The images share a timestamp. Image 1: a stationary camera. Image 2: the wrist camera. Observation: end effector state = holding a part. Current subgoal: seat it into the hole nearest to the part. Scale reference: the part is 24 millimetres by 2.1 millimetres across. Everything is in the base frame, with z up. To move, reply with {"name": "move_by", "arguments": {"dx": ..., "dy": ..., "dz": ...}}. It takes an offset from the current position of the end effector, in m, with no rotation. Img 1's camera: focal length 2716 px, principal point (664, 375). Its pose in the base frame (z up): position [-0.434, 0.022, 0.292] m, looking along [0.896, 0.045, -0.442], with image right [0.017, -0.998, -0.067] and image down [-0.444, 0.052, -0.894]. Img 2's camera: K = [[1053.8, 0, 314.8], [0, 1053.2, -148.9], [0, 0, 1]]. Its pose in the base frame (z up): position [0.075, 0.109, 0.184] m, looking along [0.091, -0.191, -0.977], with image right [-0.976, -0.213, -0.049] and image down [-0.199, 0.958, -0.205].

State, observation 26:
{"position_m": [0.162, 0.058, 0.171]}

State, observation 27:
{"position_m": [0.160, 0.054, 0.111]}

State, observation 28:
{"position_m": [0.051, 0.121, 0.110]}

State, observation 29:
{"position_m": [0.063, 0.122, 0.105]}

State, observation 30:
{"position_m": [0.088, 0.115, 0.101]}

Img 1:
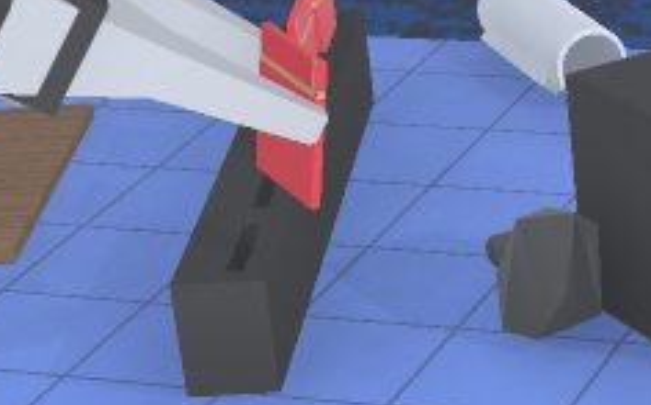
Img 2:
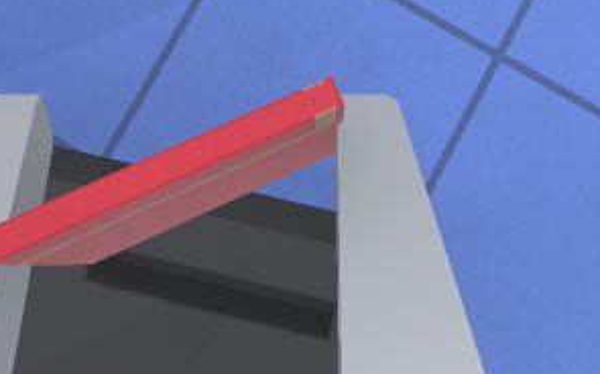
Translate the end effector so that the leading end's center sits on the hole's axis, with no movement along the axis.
{"name": "move_by", "arguments": {"dx": 0.000, "dy": 0.011, "dz": 0.000}}
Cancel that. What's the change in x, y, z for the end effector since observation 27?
[-0.072, 0.061, -0.010]
